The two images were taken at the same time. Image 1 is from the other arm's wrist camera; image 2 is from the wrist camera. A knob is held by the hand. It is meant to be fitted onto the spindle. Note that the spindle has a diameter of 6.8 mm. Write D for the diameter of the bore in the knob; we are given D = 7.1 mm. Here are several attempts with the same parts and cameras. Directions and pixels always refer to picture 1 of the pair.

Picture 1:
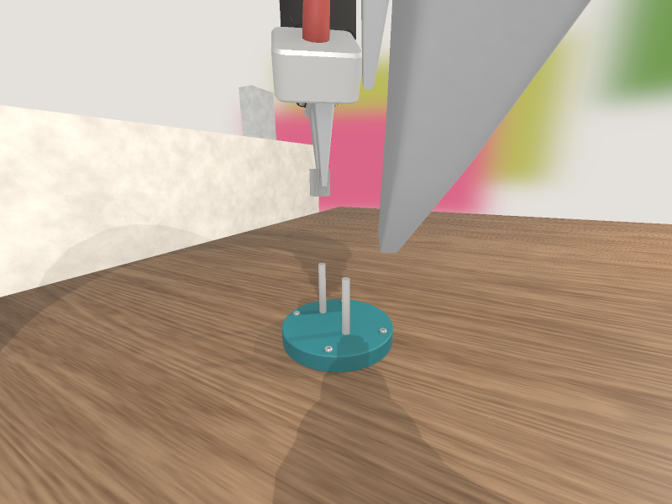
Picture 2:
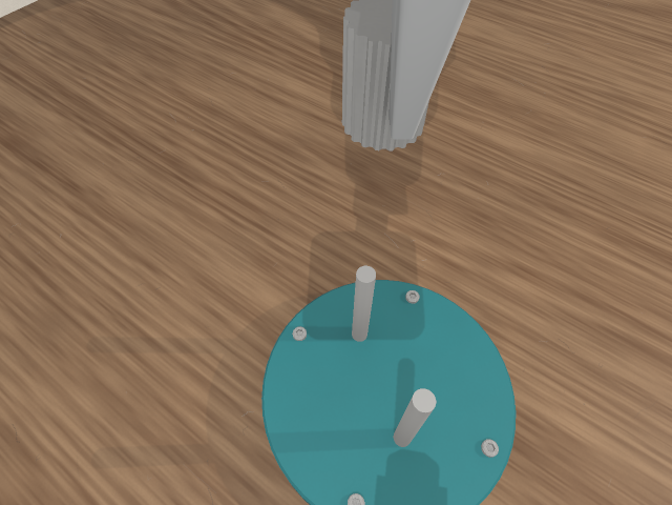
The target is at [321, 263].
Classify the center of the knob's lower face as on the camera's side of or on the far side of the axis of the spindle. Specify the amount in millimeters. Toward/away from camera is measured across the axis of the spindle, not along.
0.0 mm

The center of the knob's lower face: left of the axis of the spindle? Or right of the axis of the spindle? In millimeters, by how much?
0.0 mm

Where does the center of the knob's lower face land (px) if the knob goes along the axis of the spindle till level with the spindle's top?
[321, 263]

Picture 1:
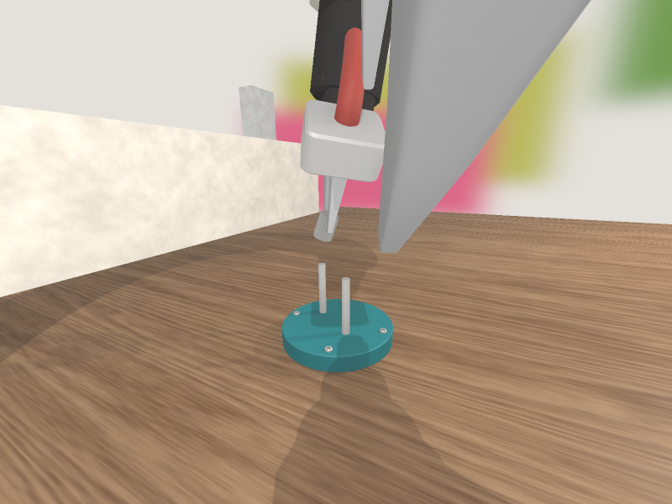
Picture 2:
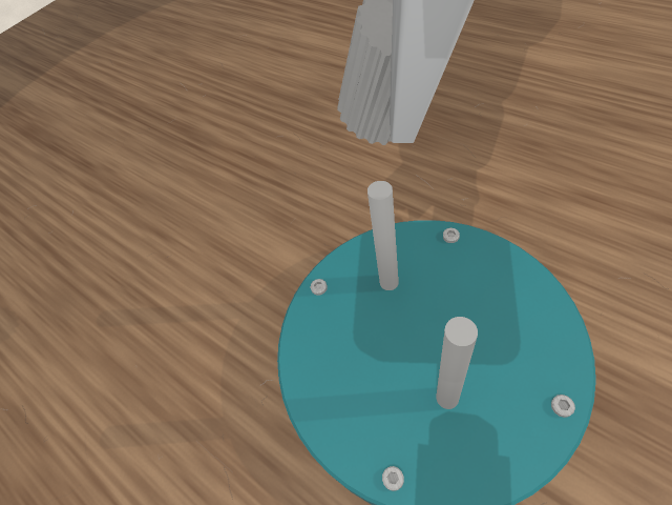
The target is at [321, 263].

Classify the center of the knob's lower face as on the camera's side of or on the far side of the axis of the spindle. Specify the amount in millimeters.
0.2 mm to the far side

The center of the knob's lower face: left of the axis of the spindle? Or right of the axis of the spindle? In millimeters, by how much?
1.2 mm right

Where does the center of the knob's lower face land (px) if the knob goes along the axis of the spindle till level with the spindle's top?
[323, 263]

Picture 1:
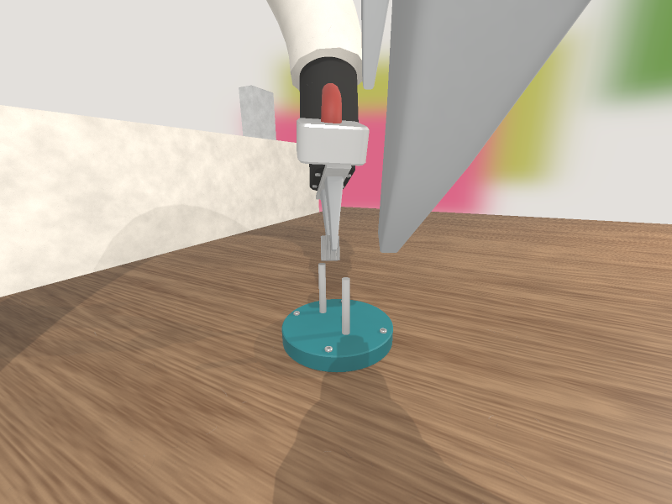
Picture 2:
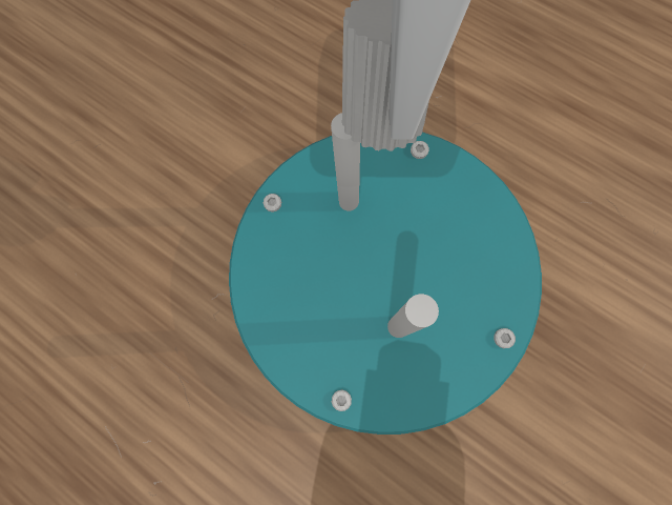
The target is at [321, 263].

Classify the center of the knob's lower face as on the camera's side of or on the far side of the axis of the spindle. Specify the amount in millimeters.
0.4 mm to the camera's side

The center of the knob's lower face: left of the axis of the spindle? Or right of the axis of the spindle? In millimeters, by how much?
8.2 mm right

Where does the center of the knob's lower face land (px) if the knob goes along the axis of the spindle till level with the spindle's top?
[330, 263]

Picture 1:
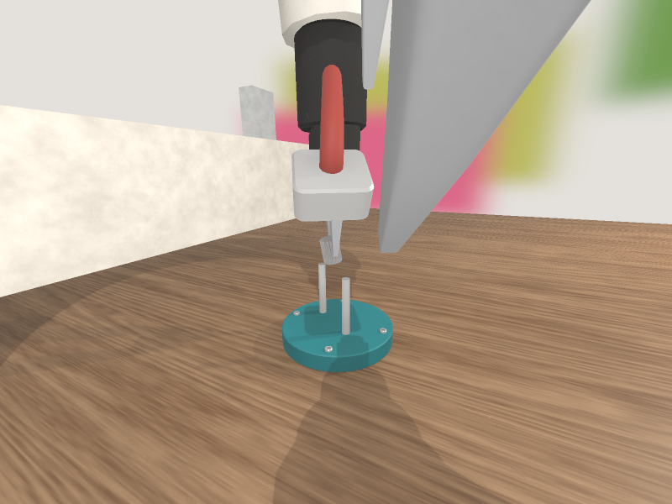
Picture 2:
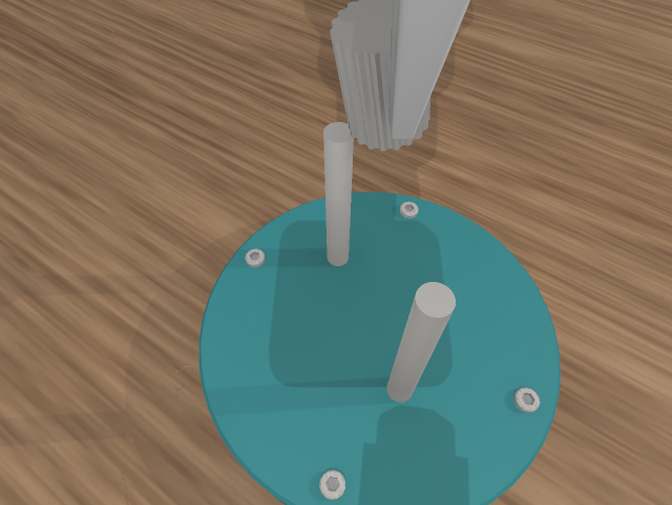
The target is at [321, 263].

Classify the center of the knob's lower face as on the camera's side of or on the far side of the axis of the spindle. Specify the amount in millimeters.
2.8 mm to the far side

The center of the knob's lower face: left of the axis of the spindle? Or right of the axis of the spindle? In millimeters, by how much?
10.8 mm right

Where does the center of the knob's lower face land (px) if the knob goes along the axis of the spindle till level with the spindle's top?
[333, 262]

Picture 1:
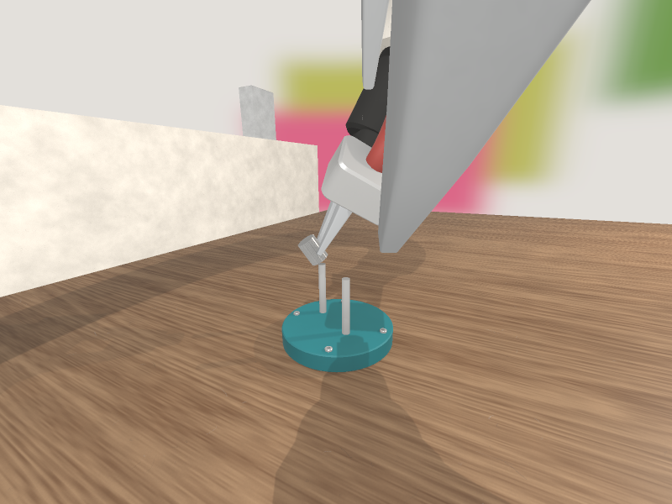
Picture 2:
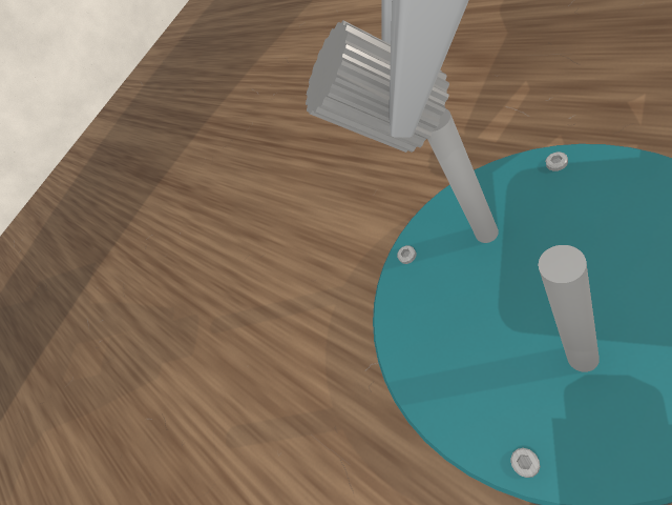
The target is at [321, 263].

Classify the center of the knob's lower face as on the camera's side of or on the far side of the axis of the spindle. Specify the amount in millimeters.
1.9 mm to the camera's side

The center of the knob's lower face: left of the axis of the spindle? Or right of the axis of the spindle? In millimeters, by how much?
1.6 mm left

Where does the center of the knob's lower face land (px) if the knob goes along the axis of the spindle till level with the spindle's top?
[320, 264]

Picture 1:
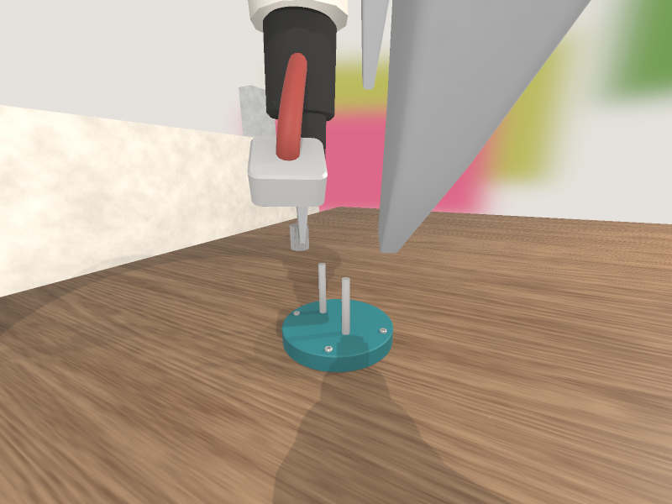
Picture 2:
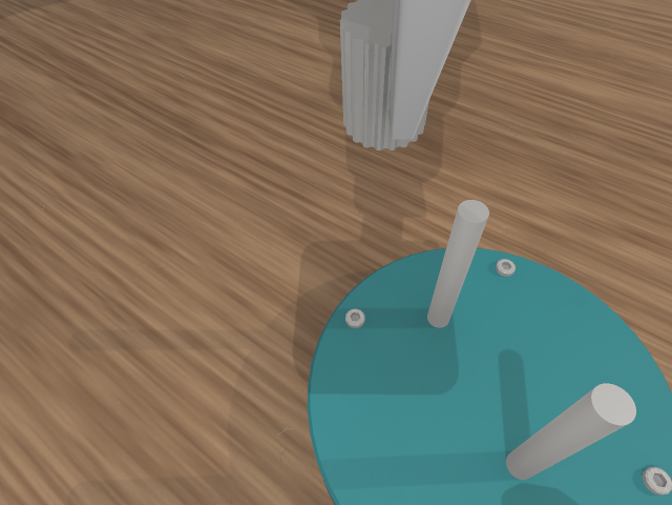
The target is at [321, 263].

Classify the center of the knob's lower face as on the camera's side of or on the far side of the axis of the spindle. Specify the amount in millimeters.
14.2 mm to the far side

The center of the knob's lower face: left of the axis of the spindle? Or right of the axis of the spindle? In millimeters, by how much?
20.4 mm left

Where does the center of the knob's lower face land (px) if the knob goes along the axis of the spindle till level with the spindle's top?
[300, 260]
